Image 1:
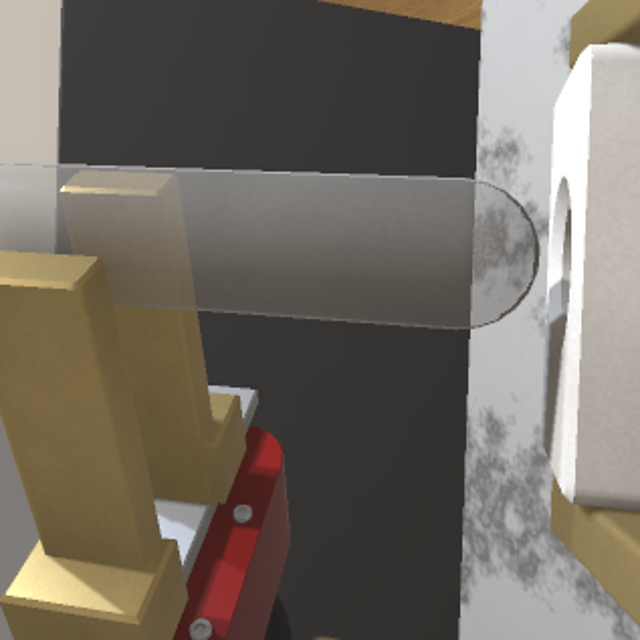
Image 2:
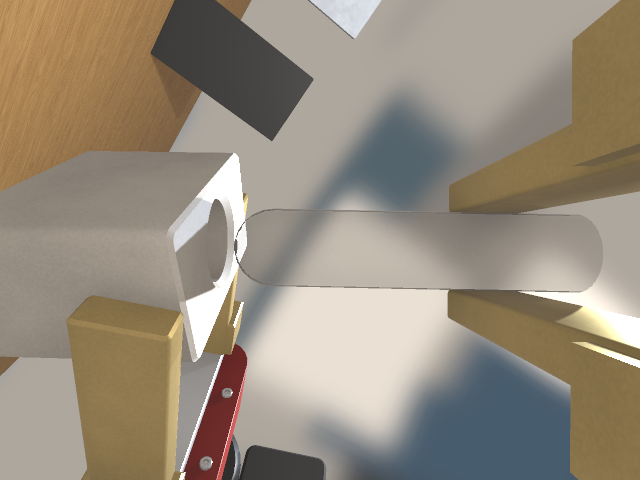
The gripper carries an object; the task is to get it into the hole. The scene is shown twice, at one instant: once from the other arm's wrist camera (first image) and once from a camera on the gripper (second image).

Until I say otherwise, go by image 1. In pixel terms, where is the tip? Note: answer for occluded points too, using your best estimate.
(537, 258)
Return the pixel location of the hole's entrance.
(559, 268)
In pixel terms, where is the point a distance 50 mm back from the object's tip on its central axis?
(249, 242)
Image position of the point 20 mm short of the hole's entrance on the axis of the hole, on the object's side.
(439, 263)
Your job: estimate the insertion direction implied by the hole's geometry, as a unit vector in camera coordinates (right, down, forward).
[0.98, 0.04, -0.21]
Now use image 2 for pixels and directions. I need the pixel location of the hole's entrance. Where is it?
(222, 240)
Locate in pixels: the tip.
(235, 246)
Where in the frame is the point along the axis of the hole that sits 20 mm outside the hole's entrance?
(283, 241)
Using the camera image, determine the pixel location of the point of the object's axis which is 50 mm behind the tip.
(385, 249)
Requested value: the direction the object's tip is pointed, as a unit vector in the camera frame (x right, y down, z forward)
[-1.00, -0.02, 0.01]
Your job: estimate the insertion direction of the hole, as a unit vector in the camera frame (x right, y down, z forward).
[-1.00, -0.02, 0.03]
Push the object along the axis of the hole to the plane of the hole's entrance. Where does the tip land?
(224, 246)
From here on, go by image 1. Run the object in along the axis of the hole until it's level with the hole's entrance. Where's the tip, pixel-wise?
(561, 259)
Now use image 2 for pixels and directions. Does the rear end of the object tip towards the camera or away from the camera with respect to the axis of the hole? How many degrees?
away, 1.3°
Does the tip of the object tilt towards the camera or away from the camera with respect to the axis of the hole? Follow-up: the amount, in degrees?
towards, 1.3°
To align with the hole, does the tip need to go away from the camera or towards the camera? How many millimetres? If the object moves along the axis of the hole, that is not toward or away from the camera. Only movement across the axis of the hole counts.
towards, 3 mm
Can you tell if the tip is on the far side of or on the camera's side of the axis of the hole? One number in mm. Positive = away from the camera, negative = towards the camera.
3
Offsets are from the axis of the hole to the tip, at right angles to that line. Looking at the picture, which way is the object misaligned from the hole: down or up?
Down
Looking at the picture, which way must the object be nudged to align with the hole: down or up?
Up
